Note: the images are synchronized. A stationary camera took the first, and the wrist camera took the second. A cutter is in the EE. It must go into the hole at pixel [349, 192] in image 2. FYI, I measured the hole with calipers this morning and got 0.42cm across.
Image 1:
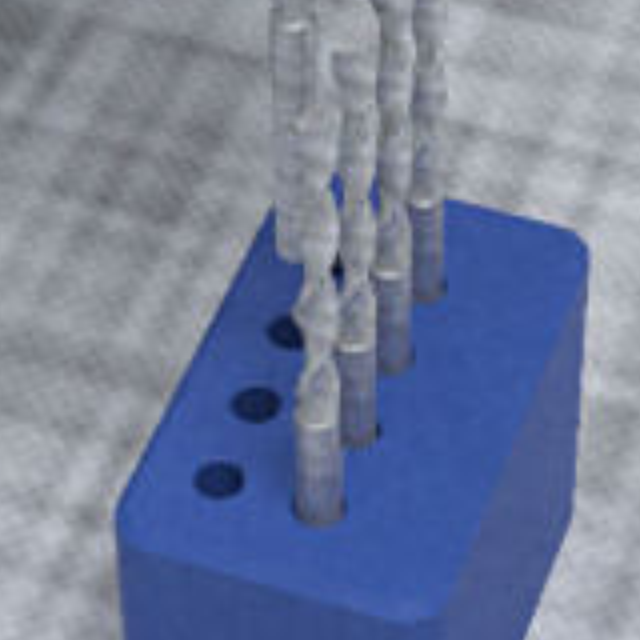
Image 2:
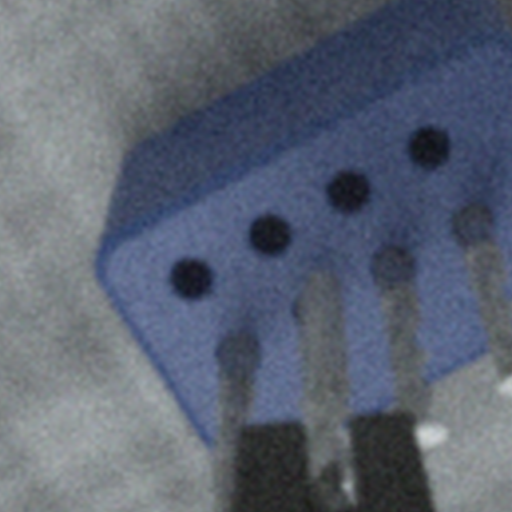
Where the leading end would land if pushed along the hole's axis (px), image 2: [318, 239]
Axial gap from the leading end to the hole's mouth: 15.9 mm
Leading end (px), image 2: [322, 289]
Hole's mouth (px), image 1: [292, 329]
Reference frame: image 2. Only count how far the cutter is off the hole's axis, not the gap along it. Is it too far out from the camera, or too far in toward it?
Too far out from the camera, 4.4 mm.
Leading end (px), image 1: [298, 249]
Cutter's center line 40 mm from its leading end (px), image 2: [331, 455]
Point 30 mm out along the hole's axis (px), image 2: [361, 286]
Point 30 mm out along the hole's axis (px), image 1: [286, 79]
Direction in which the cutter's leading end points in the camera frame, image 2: [-0.10, -0.44, 0.89]
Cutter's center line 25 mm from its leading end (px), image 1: [293, 27]
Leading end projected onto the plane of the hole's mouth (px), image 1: [301, 377]
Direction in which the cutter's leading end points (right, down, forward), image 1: [0.04, 0.73, 0.68]
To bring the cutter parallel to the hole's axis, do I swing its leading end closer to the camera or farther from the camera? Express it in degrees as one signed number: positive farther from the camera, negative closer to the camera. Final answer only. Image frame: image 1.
-0.2
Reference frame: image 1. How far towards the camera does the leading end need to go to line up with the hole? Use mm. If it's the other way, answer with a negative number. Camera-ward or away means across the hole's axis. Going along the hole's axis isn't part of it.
-5.6
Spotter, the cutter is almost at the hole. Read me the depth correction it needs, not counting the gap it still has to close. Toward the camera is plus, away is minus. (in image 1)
-5.6 mm
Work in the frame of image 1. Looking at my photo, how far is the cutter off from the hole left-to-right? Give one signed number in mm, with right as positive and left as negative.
+0.7 mm
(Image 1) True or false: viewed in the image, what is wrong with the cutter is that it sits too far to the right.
True
